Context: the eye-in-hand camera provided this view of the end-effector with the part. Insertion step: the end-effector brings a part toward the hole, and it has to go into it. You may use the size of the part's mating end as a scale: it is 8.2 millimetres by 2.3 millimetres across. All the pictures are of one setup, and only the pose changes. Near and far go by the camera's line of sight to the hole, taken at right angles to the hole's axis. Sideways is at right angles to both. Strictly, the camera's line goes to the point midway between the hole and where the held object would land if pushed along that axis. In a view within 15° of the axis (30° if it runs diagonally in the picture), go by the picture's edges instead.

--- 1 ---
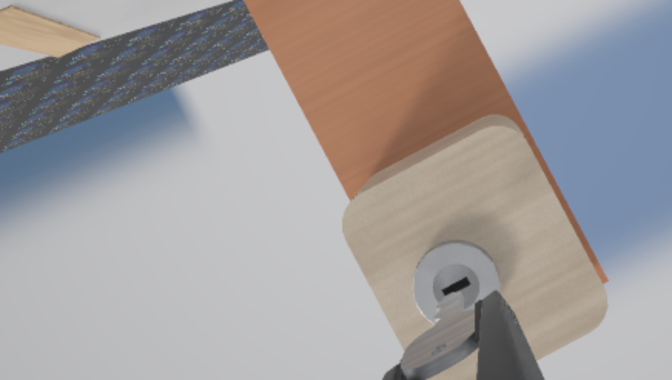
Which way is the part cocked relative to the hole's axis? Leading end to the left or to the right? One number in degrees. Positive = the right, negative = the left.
1
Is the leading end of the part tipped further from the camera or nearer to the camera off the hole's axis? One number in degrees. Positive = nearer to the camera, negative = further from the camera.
-1
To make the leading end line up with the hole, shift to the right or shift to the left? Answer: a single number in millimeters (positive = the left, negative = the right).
-1
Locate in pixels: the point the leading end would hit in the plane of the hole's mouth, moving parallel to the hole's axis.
(451, 288)

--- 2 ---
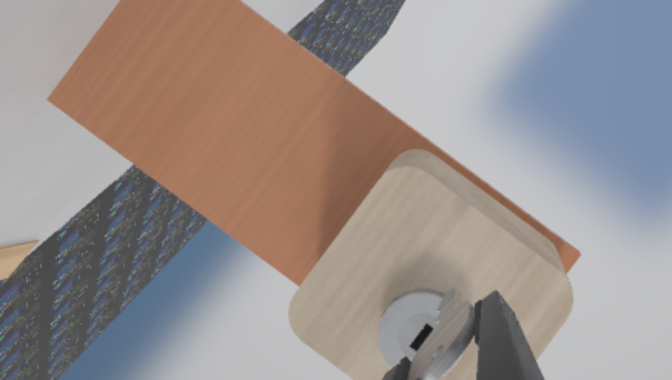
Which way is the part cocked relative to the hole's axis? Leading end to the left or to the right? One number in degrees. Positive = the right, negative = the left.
0
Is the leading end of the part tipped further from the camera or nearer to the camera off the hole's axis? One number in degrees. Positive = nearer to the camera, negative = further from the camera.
0
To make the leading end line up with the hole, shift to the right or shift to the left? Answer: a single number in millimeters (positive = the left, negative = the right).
6
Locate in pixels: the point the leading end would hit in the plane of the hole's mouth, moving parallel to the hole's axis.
(449, 291)

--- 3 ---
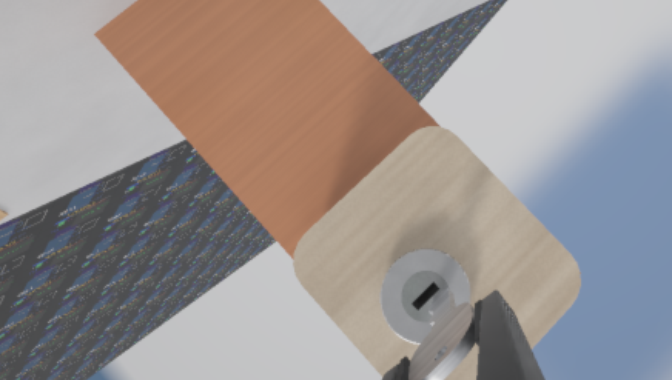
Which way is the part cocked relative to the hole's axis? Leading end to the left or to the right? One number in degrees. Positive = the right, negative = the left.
-1
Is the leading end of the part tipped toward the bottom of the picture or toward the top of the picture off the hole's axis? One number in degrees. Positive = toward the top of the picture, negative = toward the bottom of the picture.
15
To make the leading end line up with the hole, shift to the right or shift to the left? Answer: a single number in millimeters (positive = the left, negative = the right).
4
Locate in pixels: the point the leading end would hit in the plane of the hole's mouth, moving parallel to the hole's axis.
(440, 297)

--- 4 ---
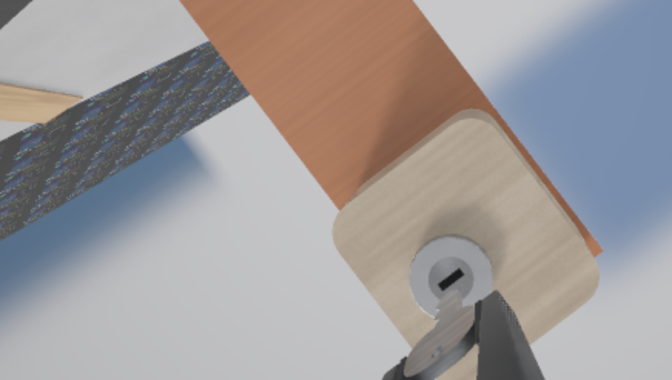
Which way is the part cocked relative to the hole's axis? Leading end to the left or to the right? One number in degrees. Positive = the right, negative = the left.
0
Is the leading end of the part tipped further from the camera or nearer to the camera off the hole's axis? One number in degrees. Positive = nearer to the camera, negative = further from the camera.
0
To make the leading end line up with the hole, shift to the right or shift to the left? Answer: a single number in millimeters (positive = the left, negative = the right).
0
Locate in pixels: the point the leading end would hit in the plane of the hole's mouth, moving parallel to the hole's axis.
(451, 279)

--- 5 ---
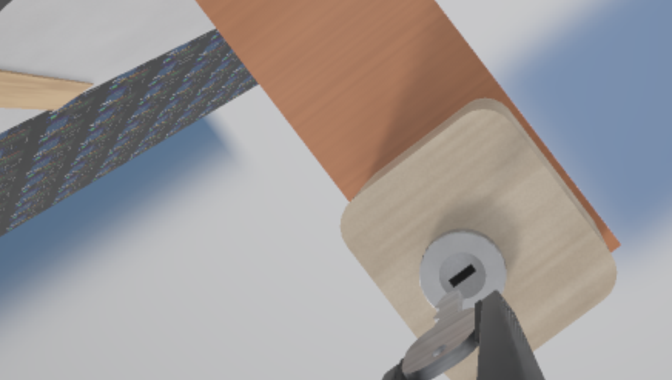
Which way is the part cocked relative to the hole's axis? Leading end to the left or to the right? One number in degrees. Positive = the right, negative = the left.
-1
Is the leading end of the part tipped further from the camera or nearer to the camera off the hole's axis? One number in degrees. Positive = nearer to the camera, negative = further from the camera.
-2
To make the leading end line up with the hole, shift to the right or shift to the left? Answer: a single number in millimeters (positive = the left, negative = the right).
-3
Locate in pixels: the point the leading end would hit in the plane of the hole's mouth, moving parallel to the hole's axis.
(450, 286)

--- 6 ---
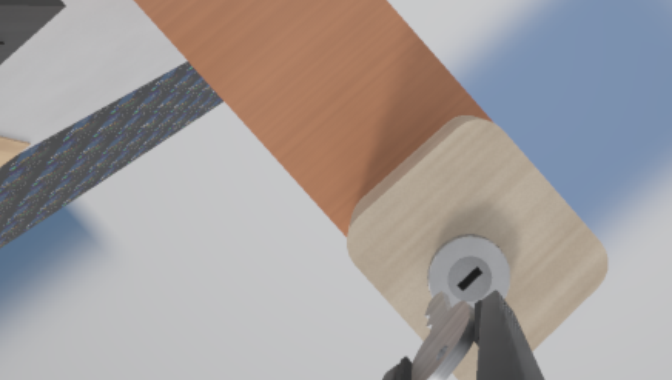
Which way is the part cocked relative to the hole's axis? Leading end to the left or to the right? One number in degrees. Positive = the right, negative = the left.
1
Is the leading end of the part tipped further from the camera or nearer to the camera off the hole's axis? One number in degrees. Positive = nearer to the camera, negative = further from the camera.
2
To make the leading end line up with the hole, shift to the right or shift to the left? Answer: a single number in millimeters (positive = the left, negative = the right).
-12
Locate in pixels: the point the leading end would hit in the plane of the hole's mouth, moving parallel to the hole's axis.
(430, 283)

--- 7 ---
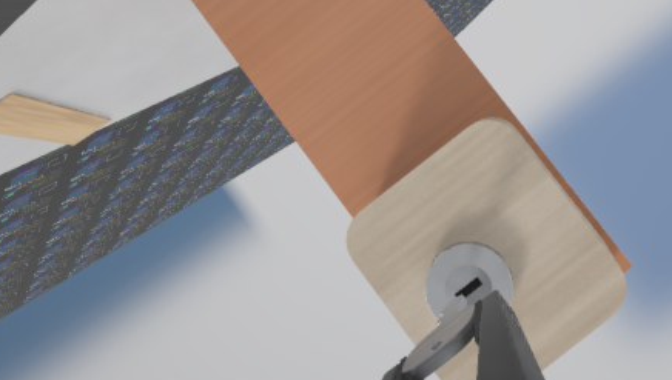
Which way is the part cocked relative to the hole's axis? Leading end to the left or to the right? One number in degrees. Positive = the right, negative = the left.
0
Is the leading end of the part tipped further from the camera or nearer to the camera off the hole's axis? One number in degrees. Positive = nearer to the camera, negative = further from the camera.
0
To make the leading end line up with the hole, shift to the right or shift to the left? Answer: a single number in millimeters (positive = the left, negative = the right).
-3
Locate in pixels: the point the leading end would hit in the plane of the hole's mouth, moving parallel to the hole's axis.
(455, 298)

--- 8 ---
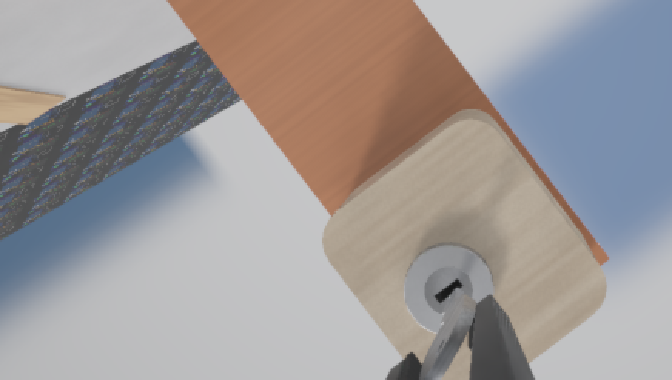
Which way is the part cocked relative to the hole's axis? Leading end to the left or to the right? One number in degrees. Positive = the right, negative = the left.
1
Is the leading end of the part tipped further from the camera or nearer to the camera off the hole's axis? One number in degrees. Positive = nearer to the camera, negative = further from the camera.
-2
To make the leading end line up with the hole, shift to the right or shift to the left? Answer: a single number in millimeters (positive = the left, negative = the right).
2
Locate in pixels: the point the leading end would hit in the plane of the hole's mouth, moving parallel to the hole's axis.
(453, 296)
